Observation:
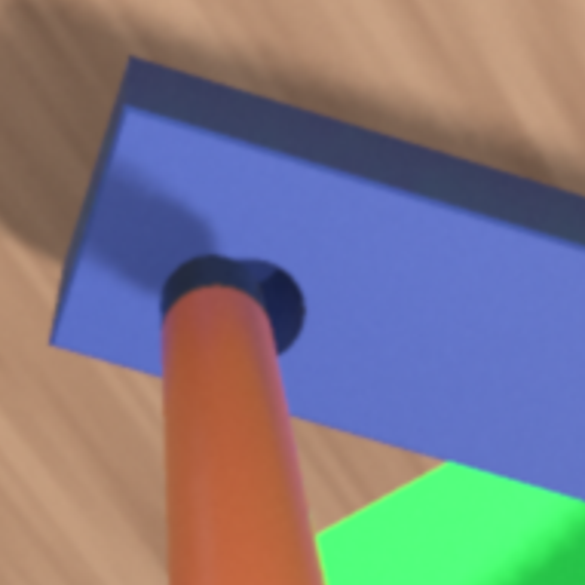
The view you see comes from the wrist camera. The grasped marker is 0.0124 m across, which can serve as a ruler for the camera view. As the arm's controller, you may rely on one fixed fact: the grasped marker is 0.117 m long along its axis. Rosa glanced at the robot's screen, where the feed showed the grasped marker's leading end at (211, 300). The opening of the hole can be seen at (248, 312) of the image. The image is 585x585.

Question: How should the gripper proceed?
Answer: Move the grasped marker 4.3 mm right and 5.5 mm away from the camera. Then push it straight in.
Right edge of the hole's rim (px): (305, 305)
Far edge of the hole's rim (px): (253, 364)
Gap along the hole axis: 7.9 mm
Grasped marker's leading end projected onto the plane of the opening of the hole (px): (209, 276)
